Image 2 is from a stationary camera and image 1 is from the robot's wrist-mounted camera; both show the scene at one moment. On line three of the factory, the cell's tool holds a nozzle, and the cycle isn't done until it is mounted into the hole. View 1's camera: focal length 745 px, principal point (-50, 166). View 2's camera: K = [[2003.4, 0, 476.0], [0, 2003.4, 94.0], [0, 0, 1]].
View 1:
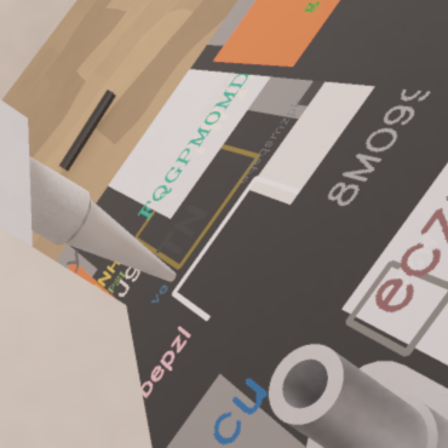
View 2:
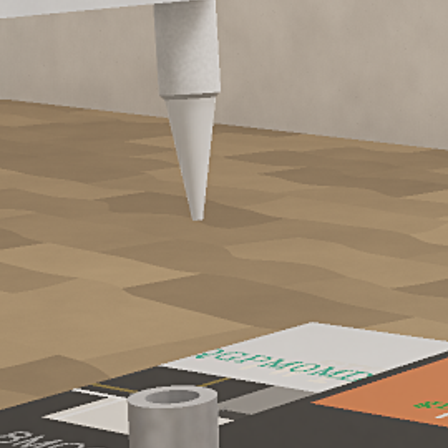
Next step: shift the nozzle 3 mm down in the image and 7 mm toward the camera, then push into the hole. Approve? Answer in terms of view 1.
No. Swing the nozzle's rear end 3.7° up in the image and 2.1° toward the camera, pivoting on its tip. Then make that move, and push it straight in.
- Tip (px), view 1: (172, 277)
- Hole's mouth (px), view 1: (304, 383)
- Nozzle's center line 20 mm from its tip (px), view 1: (94, 231)
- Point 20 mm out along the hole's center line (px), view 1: (236, 337)
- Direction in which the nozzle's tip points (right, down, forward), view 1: [0.85, 0.49, 0.19]
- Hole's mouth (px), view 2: (172, 396)
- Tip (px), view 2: (197, 219)
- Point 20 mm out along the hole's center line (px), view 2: (168, 300)
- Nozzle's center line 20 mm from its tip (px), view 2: (191, 122)
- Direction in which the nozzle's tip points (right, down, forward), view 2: [0.06, 1.00, 0.03]
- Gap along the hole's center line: 36 mm
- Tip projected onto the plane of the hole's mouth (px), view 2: (204, 391)
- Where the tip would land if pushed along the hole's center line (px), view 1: (293, 359)

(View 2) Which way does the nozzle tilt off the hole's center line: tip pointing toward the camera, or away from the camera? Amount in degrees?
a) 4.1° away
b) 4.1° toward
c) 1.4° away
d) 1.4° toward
b

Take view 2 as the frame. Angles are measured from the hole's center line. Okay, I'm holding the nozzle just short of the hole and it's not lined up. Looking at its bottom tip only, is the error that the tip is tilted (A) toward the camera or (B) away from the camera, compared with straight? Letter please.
A
